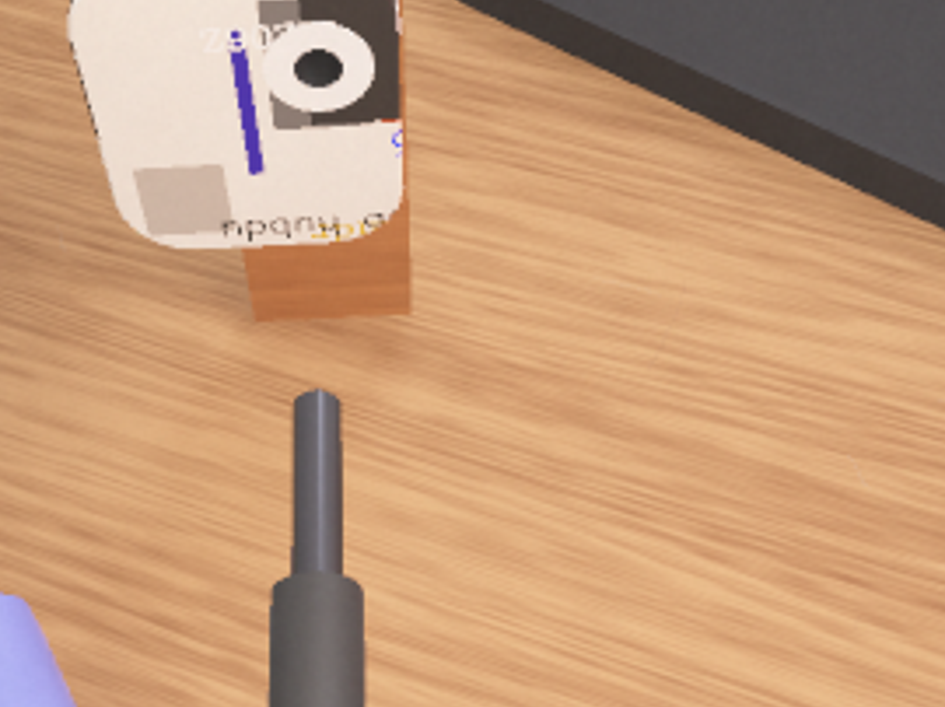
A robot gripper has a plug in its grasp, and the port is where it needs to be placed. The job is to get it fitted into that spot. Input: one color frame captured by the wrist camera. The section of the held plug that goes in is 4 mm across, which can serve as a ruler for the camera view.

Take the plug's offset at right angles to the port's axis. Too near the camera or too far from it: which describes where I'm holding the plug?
Too far from it.
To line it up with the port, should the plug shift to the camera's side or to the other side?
the camera's side
